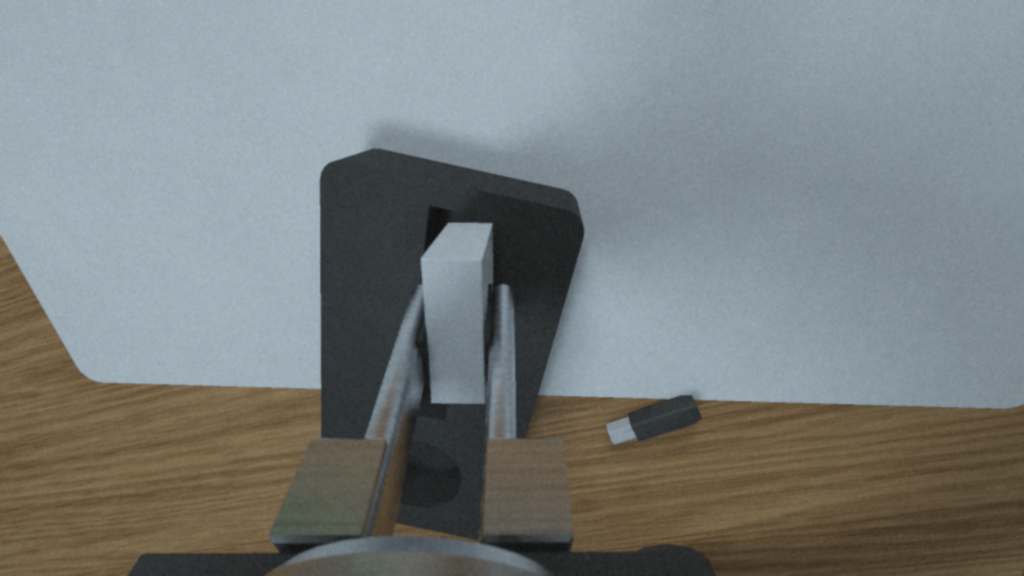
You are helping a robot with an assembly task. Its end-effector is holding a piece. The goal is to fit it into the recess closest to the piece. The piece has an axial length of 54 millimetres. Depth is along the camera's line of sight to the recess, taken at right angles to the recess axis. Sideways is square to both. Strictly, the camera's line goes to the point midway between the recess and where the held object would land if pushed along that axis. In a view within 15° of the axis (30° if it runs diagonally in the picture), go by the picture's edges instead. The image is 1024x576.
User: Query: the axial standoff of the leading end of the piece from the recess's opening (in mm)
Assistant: 3.8 mm
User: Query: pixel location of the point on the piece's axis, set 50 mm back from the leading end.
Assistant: (456, 331)
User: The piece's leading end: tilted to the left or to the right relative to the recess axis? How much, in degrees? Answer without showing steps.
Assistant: left, 1 deg
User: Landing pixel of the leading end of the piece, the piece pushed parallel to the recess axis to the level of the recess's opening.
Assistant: (473, 277)
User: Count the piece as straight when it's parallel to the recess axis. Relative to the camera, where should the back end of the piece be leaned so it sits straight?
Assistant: Away from the camera
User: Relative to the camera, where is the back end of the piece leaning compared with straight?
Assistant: Toward the camera
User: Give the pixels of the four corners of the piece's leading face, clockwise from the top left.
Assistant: (448, 222), (492, 223), (493, 333), (454, 333)
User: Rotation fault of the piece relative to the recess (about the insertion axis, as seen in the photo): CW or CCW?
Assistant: CCW
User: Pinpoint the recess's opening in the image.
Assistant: (444, 267)
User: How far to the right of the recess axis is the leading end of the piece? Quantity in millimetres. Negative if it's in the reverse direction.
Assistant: +13.8
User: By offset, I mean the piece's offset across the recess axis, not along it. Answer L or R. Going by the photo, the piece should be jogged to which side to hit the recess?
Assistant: L
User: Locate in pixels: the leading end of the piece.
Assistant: (472, 280)
